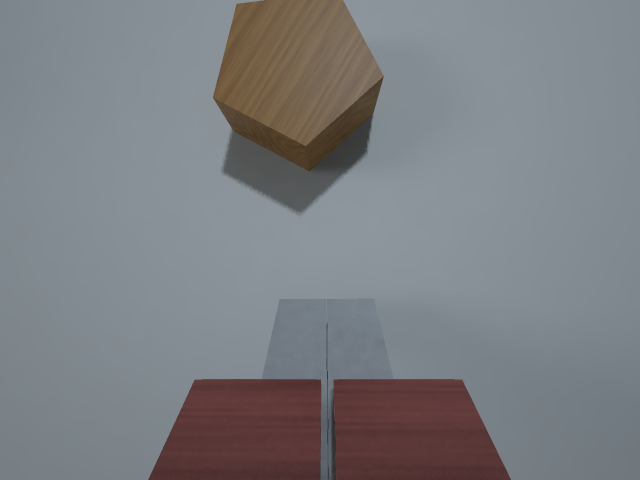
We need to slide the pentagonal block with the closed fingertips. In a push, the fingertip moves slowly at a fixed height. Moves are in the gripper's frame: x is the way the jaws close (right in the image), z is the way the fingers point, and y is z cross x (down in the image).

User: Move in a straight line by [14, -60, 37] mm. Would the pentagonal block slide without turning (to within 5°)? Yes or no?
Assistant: No

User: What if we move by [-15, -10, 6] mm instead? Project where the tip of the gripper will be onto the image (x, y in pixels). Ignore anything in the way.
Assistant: [272, 272]

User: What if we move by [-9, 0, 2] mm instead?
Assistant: [295, 308]
